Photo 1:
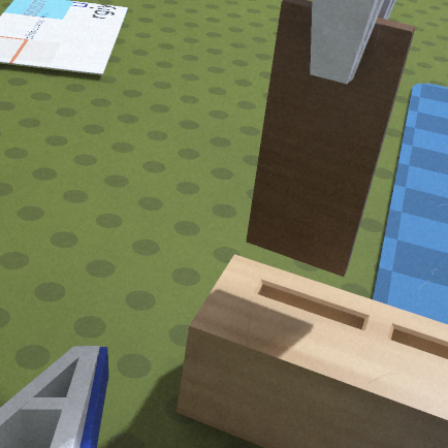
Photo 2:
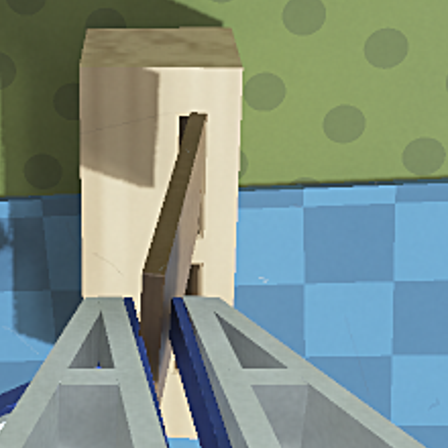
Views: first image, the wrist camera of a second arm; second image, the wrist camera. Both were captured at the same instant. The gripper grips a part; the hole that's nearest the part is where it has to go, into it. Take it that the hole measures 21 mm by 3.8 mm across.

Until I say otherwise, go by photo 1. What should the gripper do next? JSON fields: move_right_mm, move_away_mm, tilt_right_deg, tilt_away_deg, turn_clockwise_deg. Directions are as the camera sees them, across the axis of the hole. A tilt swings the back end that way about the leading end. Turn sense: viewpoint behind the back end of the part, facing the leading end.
{"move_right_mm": 5.1, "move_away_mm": -0.8, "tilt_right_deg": 1, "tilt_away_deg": 8, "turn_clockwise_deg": -2}
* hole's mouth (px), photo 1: (311, 304)
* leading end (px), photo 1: (295, 256)
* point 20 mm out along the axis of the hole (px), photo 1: (333, 219)
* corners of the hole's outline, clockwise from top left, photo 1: (263, 281), (365, 316), (362, 328), (257, 292)
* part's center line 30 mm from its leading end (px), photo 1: (323, 124)
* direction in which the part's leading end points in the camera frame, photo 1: [-0.05, 0.76, 0.65]
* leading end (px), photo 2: (194, 172)
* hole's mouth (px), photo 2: (189, 177)
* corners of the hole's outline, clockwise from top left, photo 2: (179, 117), (203, 117), (200, 236), (177, 235)
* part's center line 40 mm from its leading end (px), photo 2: (160, 309)
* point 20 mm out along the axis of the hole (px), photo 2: (195, 233)
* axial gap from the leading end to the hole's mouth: 9.7 mm
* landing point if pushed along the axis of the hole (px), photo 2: (191, 148)
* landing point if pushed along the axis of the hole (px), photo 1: (286, 295)
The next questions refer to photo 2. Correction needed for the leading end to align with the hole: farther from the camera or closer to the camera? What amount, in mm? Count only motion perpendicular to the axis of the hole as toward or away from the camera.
farther, 5.1 mm
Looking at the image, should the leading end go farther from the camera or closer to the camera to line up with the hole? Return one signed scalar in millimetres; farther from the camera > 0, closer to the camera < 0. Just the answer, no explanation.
5.1
